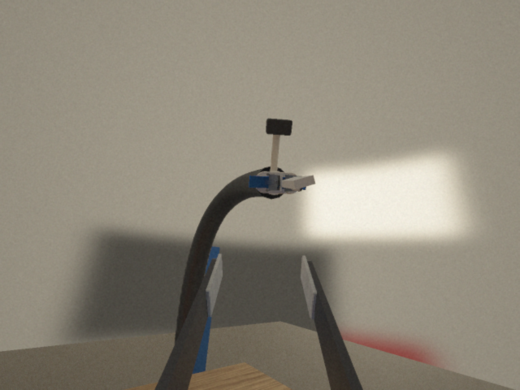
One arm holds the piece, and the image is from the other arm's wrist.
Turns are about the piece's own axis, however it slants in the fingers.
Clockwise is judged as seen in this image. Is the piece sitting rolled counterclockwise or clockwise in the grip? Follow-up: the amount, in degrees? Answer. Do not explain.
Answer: Counterclockwise, 18 degrees

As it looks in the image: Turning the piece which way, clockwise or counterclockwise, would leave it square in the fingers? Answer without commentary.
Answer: Clockwise

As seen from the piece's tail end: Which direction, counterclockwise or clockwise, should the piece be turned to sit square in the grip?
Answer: Counterclockwise

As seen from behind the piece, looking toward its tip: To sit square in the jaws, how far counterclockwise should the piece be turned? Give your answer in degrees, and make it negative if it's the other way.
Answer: 18
